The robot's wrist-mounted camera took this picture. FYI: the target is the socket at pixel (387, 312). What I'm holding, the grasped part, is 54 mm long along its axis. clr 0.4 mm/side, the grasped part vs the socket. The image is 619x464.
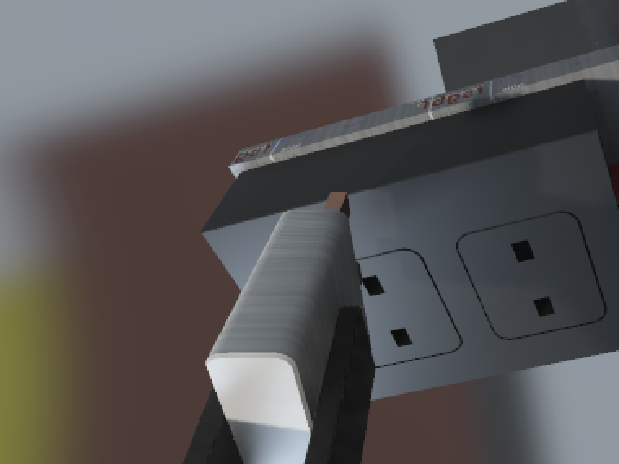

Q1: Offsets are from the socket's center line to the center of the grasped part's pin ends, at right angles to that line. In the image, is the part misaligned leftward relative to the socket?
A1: Yes

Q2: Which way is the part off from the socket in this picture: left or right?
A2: left

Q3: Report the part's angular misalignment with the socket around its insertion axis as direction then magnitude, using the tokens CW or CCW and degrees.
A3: CW 16

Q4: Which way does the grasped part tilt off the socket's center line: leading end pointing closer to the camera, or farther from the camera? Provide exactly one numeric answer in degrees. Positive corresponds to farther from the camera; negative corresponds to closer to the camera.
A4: 0

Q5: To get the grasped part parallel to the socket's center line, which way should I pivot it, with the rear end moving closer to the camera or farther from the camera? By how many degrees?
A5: 0°

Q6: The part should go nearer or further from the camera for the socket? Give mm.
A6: Further, 33 mm.

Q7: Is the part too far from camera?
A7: No

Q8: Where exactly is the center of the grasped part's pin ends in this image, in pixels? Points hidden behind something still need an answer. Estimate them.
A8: (347, 236)

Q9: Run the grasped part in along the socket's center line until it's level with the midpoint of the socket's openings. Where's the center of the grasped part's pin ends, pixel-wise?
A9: (355, 213)

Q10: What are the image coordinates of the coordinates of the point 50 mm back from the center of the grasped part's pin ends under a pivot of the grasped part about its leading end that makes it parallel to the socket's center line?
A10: (283, 423)
